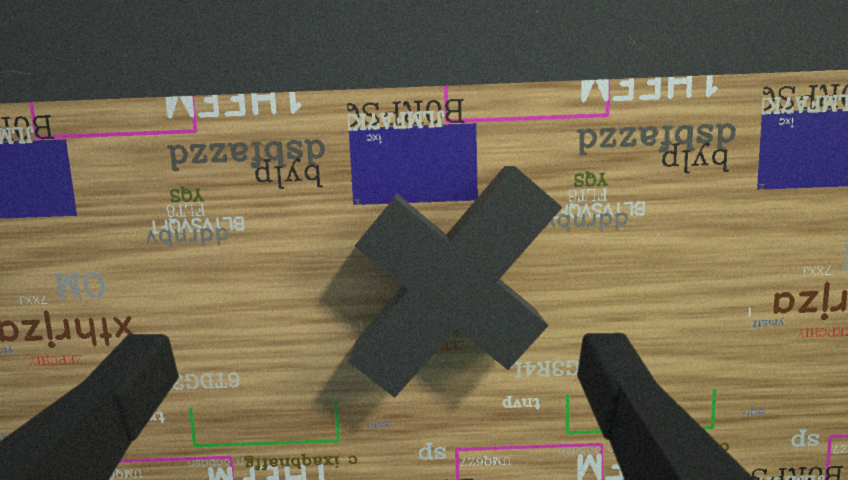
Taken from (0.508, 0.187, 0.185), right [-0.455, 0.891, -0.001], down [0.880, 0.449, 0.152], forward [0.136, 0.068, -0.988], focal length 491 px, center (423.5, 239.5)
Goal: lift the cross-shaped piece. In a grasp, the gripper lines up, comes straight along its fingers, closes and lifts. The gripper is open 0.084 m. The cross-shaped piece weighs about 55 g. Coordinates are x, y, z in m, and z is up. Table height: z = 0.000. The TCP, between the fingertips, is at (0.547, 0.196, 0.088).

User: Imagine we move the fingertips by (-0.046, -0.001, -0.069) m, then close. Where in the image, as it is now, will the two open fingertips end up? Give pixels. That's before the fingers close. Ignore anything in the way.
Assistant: (330, 158) and (581, 157)

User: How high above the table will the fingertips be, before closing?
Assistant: 0.018 m

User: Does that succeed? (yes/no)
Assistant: no

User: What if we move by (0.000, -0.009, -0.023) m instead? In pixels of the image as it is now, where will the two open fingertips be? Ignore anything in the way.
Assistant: (187, 305) and (518, 304)

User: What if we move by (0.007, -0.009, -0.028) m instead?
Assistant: (184, 322) and (502, 321)

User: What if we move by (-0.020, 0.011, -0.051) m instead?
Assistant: (316, 253) and (589, 252)

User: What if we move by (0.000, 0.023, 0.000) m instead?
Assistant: (274, 403) and (672, 401)

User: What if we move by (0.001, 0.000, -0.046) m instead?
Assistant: (250, 300) and (529, 299)
